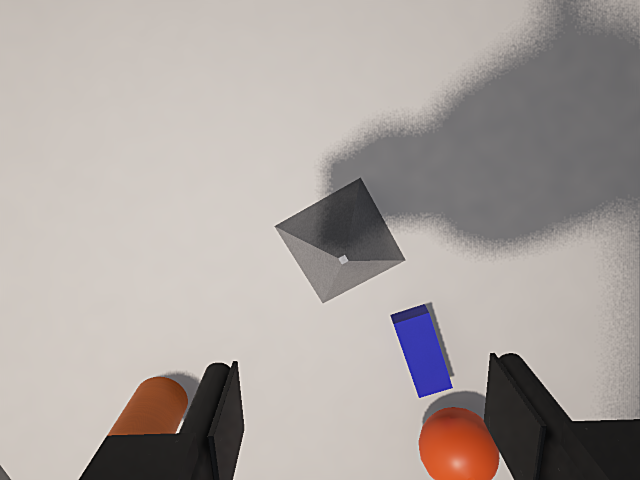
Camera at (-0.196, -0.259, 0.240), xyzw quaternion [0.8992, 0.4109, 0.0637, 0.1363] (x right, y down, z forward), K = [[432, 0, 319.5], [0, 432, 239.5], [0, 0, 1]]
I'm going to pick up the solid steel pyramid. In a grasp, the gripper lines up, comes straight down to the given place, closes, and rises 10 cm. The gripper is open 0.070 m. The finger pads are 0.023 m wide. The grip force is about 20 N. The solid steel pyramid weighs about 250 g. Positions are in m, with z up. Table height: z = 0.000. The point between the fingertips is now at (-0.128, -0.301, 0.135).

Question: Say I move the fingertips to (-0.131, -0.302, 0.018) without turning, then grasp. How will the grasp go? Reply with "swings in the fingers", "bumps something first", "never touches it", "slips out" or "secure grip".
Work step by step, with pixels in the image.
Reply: Open fingertips: (272, 255) and (400, 251)
Their height above the table: 0.018 m
Way in: clear.
The fingers overlap it by 0.010 m from their tips.
They meet a corner or a slope.
That's too steep for friction to hold.
Answer: slips out

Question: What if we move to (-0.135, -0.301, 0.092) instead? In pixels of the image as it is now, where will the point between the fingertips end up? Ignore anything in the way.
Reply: (340, 307)

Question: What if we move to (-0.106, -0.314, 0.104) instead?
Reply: (365, 397)

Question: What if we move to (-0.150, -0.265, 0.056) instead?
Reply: (378, 197)
